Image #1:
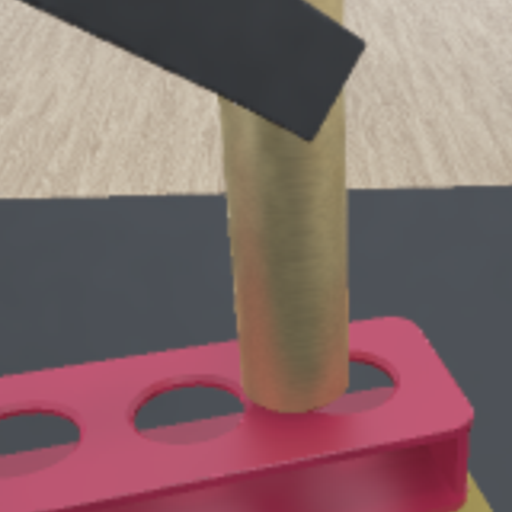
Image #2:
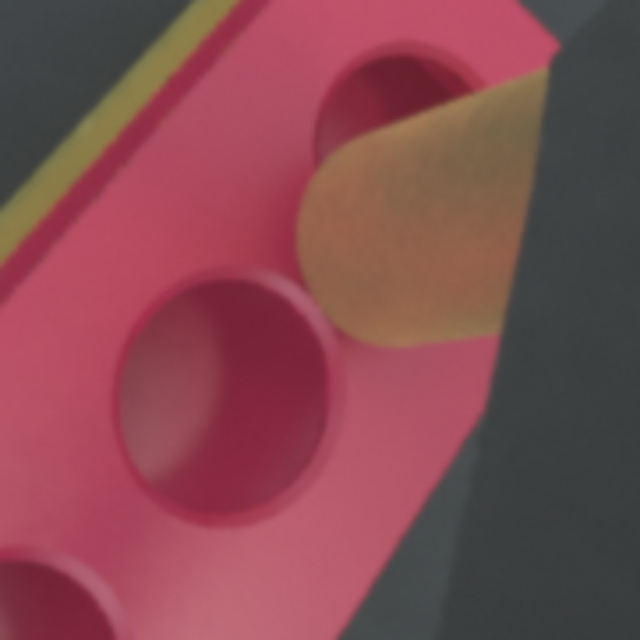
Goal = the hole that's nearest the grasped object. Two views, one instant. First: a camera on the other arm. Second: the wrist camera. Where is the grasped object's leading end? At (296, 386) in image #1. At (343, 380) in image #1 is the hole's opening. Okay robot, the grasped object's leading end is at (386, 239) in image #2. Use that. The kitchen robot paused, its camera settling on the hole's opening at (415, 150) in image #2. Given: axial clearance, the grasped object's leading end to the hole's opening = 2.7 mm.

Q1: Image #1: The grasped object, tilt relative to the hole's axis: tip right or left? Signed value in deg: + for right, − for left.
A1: 0.0
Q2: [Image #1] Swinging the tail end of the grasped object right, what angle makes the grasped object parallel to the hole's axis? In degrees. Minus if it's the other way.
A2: 0.0
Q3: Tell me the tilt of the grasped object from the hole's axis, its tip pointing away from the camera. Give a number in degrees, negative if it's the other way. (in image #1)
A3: 0.0
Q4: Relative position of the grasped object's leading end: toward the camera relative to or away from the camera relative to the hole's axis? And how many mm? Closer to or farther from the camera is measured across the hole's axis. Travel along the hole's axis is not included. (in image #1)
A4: toward, 6.1 mm
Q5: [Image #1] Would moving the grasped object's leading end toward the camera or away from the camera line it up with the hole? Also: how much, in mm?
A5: away, 6.1 mm
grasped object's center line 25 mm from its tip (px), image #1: (292, 299)
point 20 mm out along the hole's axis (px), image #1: (341, 313)
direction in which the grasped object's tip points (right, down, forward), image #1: [-0.05, 0.85, 0.53]
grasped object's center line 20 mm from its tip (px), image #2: (462, 220)
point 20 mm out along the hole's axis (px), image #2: (491, 125)
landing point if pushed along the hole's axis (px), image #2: (377, 242)
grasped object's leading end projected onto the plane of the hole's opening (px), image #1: (296, 395)
